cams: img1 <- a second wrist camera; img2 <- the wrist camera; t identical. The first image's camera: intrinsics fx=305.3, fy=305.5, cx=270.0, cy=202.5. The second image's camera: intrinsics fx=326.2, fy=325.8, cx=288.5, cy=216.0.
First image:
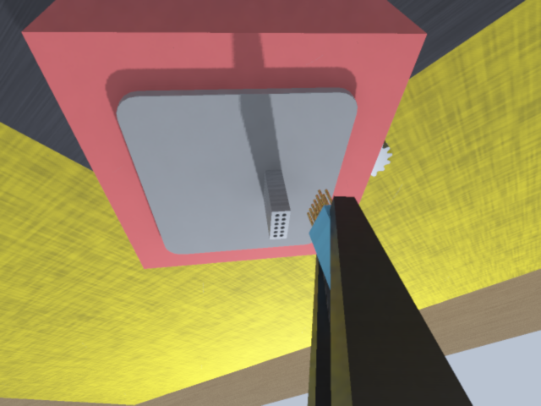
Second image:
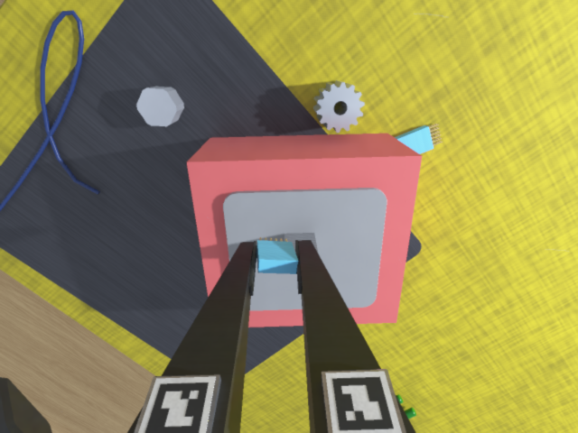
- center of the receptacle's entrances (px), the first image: (279, 225)
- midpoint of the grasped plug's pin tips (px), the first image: (316, 201)
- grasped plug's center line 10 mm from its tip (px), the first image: (326, 225)
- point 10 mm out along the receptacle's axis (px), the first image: (283, 248)
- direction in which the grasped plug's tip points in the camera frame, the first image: [-0.25, -0.79, 0.55]
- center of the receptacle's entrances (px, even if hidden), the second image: (301, 259)
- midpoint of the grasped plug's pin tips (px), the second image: (273, 241)
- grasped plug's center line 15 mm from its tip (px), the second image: (275, 253)
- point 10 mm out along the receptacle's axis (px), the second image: (302, 270)
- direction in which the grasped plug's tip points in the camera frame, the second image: [-0.12, -0.29, 0.95]
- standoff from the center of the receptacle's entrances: 1.4 mm
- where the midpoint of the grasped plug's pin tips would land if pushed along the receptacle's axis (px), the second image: (273, 239)
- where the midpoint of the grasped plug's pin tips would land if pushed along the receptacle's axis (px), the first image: (315, 198)
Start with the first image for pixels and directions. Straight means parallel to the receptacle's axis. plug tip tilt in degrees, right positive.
-6.0
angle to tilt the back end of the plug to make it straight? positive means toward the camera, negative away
+7.7°
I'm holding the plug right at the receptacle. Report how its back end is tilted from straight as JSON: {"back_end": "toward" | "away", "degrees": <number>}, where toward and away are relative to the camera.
{"back_end": "away", "degrees": 7.7}
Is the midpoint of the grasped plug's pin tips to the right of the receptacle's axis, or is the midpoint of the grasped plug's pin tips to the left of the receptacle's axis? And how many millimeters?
right, 15.0 mm
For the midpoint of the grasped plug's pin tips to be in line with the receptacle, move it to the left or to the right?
left
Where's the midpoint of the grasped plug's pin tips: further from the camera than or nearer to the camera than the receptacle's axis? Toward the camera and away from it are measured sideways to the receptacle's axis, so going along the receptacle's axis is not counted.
nearer
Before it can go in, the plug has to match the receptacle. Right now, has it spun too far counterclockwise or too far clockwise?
clockwise
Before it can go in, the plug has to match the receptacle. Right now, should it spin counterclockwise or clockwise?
counterclockwise
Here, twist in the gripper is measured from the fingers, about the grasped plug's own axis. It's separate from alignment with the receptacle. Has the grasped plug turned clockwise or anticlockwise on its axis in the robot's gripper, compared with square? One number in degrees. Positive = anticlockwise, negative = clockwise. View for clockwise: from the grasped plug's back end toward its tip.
-7.0
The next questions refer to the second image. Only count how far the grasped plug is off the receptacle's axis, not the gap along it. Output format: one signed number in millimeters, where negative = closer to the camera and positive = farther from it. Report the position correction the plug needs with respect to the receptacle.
11.7
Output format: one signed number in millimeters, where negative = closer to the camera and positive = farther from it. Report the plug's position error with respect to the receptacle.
-11.7
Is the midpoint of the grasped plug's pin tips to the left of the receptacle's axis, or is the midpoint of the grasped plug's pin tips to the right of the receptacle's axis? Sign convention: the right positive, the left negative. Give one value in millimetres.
-14.1
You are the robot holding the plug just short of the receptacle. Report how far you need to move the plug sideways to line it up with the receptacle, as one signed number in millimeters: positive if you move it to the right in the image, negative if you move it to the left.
+14.1 mm
